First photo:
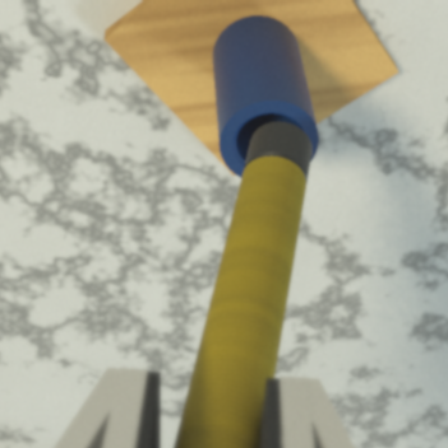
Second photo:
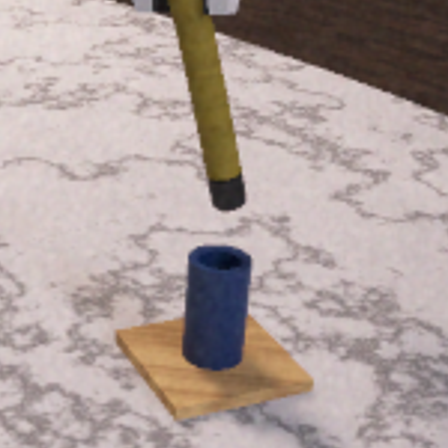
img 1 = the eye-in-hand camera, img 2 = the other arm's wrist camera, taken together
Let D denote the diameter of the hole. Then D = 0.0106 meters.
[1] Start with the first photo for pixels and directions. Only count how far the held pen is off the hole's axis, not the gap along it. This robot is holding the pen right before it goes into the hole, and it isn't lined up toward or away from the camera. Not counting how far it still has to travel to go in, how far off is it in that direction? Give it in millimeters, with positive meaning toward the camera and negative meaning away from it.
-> +7.5 mm

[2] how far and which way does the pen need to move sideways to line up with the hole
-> 1.9 mm left

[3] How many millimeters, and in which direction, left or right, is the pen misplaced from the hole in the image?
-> 1.9 mm, right

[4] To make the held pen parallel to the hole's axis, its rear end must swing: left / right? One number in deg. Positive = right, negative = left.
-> 13

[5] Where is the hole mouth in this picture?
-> (269, 144)

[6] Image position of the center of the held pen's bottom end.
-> (282, 143)

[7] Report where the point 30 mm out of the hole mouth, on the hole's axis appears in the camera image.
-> (289, 275)

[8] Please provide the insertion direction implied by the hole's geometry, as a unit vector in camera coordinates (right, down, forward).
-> [-0.07, -0.72, 0.69]

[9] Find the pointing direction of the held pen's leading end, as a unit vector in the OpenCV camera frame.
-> [0.16, -0.74, 0.66]

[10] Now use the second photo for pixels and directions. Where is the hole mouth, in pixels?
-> (220, 258)

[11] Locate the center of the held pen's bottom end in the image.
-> (230, 205)

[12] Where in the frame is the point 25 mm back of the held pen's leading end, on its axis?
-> (211, 110)

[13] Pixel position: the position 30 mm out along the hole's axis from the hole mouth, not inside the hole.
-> (227, 143)

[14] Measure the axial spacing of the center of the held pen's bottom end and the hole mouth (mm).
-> 10.9

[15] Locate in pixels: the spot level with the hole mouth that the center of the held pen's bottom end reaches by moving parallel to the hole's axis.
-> (227, 245)

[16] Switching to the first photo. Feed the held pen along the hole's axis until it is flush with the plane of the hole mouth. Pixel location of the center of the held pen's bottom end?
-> (275, 101)

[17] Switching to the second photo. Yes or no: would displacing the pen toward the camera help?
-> Yes

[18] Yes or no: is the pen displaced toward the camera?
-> No

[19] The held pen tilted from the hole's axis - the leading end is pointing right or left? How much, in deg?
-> 13° right
